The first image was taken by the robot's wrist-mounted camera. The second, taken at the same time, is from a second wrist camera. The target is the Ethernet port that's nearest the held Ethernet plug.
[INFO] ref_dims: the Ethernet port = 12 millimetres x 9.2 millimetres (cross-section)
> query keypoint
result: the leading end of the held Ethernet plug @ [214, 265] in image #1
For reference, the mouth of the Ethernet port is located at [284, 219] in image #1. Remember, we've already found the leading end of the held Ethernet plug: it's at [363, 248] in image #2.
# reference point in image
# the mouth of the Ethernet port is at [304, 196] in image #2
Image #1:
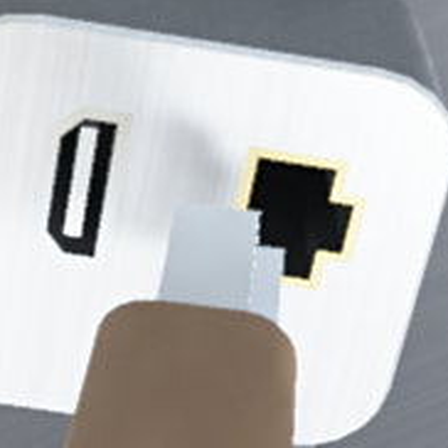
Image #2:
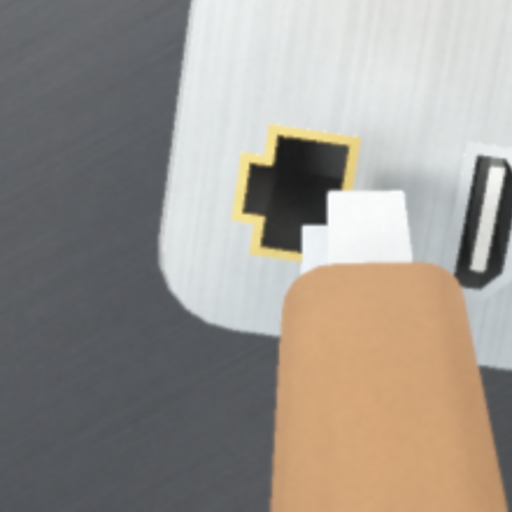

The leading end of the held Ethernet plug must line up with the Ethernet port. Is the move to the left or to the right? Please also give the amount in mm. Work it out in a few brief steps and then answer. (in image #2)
Leading end at [363, 248], Ethernet port at [304, 196]
Gap along the axis ≈ 7.2 mm
Pushed straight in, it lands at [368, 205]
Its miss has a component of 64.3 px to the right
Scale that way ≈ 10.34 px/mm
Offset = 64.3 / 10.34 = 6.2 mm
So: 6.2 mm left
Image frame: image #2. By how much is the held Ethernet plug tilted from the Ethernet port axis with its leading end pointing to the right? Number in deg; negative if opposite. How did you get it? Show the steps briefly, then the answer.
Leading end at [363, 248]
20 mm back along its center line: [374, 410]
If it were straight, that would be at [346, 407]
The difference has a component of 27.9 px to the right
At about 13.76 px/mm, that's 27.9 / 13.76 = 2.0 mm
Its rear end leans asin(2.0 / 20) = 6° that way, so its leading end points to the left
So: -6
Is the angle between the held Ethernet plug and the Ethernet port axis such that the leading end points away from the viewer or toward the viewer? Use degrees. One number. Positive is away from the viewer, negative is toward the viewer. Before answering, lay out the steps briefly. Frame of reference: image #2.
Leading end at [363, 248]
20 mm back along its center line: [374, 410]
If it were straight, that would be at [346, 407]
The difference has a component of 0.7 px away from the viewer
At about 12.17 px/mm, that's 0.7 / 12.17 = 0.1 mm
Its rear end leans asin(0.1 / 20) = 0° that way
So: 0
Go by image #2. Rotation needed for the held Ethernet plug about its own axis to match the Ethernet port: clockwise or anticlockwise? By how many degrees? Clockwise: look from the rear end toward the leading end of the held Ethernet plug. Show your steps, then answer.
Across its leading end, its midline runs from [314, 249] to [412, 247]
Matched to the Ethernet port, that would run from [315, 244] to [411, 252]
So it's rolled about 7° anticlockwise
So: 7° clockwise
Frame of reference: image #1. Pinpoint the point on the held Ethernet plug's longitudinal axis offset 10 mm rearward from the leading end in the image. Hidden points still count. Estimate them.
[200, 353]
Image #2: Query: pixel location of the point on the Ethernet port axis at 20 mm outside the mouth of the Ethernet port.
[275, 330]
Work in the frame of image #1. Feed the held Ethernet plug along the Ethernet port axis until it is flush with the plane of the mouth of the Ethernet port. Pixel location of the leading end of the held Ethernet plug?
[213, 209]
